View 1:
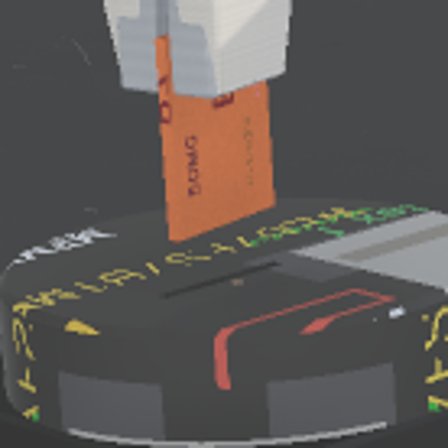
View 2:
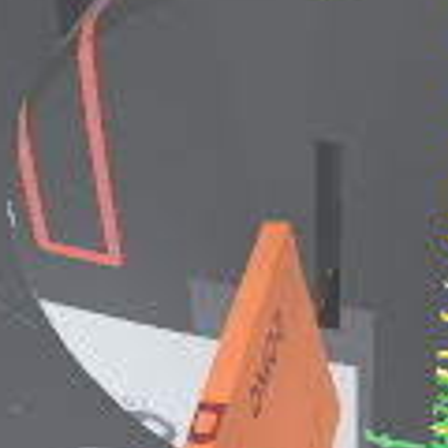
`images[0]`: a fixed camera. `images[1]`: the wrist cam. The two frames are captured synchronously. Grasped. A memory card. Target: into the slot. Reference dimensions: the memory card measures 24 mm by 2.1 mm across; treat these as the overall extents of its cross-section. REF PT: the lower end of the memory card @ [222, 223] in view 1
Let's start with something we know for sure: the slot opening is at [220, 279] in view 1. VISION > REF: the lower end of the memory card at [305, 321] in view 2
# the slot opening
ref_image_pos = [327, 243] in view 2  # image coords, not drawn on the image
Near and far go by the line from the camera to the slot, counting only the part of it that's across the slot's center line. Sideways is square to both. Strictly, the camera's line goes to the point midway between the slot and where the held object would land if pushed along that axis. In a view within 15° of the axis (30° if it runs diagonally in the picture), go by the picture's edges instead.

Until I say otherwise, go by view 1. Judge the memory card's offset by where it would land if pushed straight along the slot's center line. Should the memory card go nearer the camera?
Yes
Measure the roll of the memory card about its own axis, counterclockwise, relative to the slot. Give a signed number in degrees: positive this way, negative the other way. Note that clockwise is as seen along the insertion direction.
11
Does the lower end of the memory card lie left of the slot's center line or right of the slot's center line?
Right
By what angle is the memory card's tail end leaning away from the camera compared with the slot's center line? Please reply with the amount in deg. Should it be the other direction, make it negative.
0
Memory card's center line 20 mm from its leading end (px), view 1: [214, 98]
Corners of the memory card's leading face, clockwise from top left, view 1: [169, 241], [264, 204], [274, 206], [179, 242]
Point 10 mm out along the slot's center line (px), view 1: [216, 218]
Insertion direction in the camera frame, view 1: [0.07, 0.92, 0.40]
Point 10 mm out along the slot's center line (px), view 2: [303, 322]
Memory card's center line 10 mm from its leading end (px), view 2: [279, 411]
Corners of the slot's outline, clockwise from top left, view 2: [315, 139], [342, 144], [339, 330], [316, 326]
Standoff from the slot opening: 8.9 mm
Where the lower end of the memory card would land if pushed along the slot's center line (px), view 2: [326, 251]
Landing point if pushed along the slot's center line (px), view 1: [226, 278]
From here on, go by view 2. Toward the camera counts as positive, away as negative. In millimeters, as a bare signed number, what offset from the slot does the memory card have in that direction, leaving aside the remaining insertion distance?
-1.1
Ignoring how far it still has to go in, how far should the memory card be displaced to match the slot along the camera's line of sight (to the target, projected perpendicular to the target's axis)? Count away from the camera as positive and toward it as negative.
-1.1 mm
